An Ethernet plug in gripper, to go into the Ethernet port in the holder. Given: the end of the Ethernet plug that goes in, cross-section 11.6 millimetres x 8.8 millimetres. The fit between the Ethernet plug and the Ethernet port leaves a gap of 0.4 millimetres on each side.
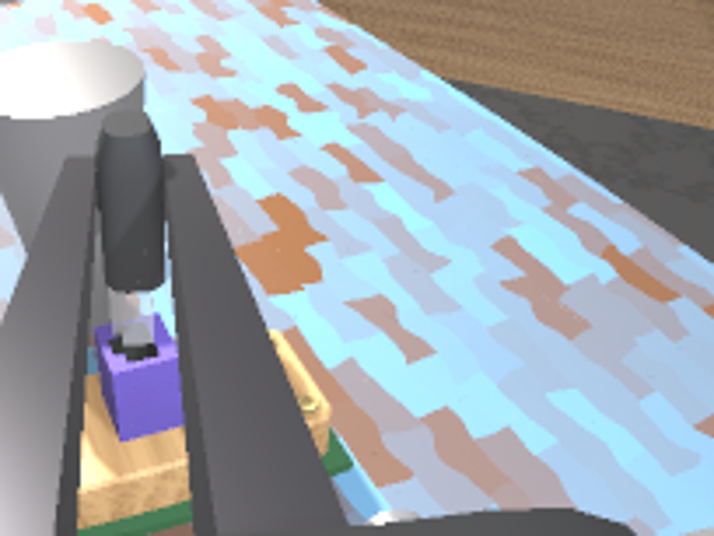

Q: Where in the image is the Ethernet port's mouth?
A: (136, 341)

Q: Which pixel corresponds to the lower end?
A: (138, 327)

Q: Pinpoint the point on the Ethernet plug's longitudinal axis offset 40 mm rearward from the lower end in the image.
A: (129, 164)

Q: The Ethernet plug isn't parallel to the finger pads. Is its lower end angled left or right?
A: right

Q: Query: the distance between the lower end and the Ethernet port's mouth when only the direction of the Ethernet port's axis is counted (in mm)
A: 8 mm

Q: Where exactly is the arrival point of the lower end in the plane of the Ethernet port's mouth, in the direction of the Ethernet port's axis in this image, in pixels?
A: (141, 354)

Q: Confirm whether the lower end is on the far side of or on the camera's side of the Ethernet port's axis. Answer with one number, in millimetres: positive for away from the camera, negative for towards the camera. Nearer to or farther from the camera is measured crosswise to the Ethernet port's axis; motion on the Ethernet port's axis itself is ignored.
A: -4

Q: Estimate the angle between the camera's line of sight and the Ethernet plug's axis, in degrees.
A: 49 degrees

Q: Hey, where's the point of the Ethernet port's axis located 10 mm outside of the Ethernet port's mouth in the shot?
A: (132, 307)
